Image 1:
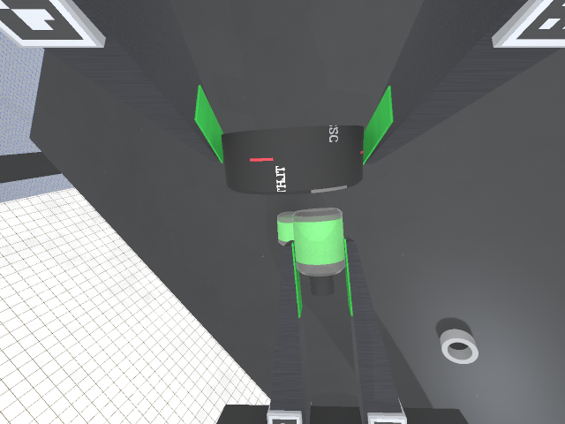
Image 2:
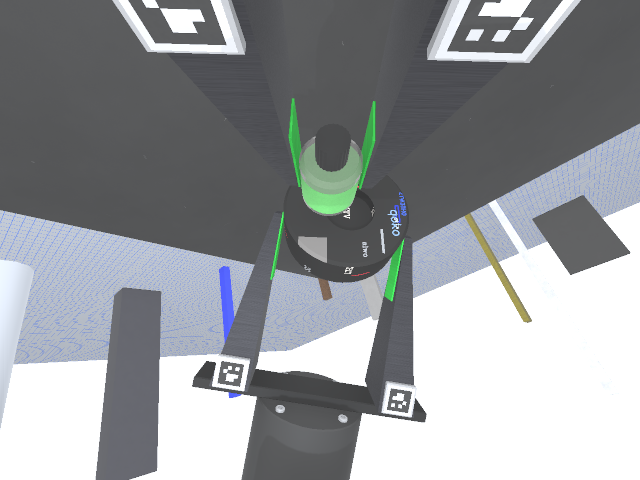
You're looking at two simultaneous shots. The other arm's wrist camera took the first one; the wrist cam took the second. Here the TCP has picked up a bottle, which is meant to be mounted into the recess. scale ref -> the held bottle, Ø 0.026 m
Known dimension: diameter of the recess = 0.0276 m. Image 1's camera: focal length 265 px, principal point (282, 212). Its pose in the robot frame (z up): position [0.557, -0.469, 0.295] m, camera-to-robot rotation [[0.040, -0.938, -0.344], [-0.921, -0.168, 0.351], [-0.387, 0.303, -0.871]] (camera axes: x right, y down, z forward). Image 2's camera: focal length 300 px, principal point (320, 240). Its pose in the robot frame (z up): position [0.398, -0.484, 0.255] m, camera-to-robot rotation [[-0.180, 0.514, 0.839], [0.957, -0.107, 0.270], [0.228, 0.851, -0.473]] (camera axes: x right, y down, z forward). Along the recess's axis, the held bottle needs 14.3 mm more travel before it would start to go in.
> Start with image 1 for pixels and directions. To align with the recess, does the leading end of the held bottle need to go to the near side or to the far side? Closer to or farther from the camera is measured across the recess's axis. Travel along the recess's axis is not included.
far side
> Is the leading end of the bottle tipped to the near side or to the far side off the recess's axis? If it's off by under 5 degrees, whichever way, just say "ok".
far side
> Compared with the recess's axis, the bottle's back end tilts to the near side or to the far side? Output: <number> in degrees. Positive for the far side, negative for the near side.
-10
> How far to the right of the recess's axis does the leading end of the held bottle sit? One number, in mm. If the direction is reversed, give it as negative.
12.8
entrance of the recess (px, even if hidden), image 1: (291, 183)
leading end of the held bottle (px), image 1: (316, 209)
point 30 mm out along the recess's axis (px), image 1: (293, 237)
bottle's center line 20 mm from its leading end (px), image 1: (319, 247)
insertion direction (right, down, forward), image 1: [-0.06, -0.97, -0.24]
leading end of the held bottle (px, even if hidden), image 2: (328, 193)
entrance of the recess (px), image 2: (349, 208)
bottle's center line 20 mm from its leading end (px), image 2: (330, 173)
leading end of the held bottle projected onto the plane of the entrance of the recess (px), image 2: (325, 208)
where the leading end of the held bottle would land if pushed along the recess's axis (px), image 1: (315, 182)
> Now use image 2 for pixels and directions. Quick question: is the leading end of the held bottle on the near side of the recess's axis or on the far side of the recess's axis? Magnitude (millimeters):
near side, 3.7 mm
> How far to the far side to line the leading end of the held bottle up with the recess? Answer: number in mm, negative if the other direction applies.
3.7
